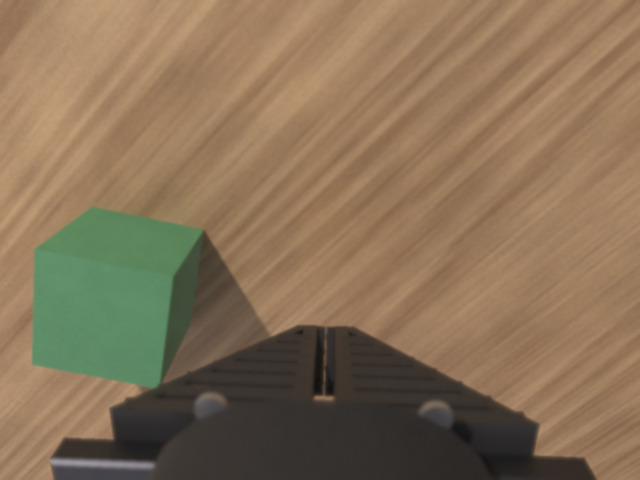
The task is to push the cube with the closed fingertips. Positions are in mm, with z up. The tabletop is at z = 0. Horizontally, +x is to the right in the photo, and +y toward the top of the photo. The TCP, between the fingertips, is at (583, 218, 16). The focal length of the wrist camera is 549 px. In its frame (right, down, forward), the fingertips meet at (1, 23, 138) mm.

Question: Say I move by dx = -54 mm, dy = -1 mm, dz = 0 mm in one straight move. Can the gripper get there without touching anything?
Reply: No

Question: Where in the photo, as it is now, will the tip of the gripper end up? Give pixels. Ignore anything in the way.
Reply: (110, 333)

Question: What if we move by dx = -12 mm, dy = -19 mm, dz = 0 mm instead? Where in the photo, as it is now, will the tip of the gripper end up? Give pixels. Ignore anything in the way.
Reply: (279, 398)

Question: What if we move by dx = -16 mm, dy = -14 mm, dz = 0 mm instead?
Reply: (264, 379)

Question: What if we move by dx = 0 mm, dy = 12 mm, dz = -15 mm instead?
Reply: (328, 265)
